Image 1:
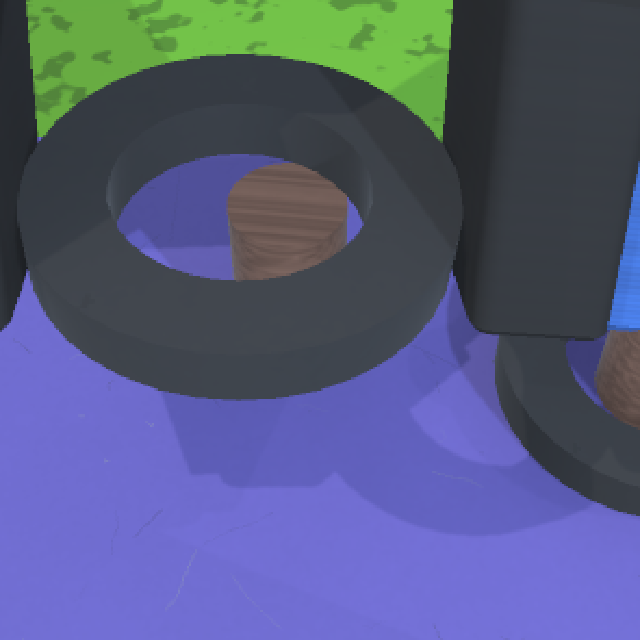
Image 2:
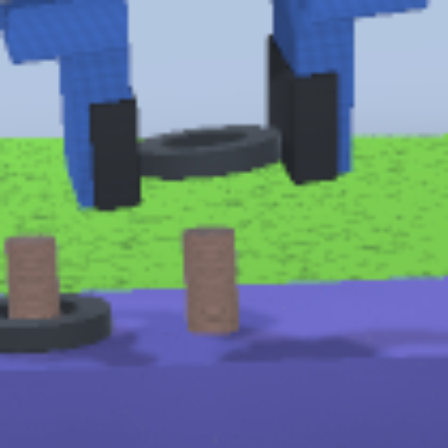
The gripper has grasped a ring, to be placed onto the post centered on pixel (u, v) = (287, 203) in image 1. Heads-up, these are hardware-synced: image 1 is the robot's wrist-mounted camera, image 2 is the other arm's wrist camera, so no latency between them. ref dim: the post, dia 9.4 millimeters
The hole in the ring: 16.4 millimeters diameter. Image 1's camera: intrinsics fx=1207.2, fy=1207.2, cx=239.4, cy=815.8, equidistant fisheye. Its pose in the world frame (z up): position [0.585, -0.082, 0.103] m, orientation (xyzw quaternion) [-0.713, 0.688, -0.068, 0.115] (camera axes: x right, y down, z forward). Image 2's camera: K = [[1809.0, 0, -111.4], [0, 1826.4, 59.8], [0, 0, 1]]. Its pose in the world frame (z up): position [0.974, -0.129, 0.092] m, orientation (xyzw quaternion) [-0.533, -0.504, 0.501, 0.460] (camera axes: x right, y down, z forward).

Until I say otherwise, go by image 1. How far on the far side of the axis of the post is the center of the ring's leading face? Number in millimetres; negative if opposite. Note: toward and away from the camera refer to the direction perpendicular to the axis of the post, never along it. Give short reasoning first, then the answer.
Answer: Image 1: lower end at [239, 236], post at [287, 203]
Image 2: lower end at [206, 164], post at [208, 231]
Let g be the gap along the axis, d the offset away from image 1's camera, and s the offset to the right in image 1
s ≈ -3.5 mm
In image 1 it looks -2.1 mm out along the axis: 0.69 g + 0.72 d + 0.02 s = -2.1
In image 2 it looks 12.1 mm out along the axis: 0.98 g - 0.17 d - 0.04 s = 12.1
Solving: g = 10.0 mm, d = -12.4 mm
=> -12.4

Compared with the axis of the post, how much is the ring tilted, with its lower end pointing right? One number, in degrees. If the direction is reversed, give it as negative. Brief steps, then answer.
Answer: Lower end at [239, 236]
10 mm back along its center line: [239, 124]
If it were straight, that would be at [229, 126]
The difference has a component of 10.5 px right
At about 17.15 px/mm, that's 10.5 / 17.15 = 0.6 mm
Its back end leans asin(0.6 / 10) = 3° that way, so its lower end points left
=> -3

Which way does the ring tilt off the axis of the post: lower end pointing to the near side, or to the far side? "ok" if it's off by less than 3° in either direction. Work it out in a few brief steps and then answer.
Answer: Lower end at [239, 236]
10 mm back along its center line: [239, 124]
If it were straight, that would be at [229, 126]
The difference has a component of 2.1 px to the far side
At about 10.9 px/mm, that's 2.1 / 10.9 = 0.2 mm
Its back end leans asin(0.2 / 10) = 1° that way, so its lower end points to the near side
=> ok
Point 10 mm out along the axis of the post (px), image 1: [282, 110]
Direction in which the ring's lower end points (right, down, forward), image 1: [0.00, 0.28, 0.96]
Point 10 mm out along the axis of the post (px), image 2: [204, 175]
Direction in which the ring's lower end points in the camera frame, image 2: [0.13, 0.99, 0.10]
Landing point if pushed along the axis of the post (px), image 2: [210, 218]
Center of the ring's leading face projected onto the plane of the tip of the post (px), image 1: [248, 327]

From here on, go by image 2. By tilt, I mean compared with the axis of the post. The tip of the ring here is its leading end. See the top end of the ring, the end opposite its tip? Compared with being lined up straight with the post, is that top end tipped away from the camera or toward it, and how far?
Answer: Toward the camera, 2 degrees.

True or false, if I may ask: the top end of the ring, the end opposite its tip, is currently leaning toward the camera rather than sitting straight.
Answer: True
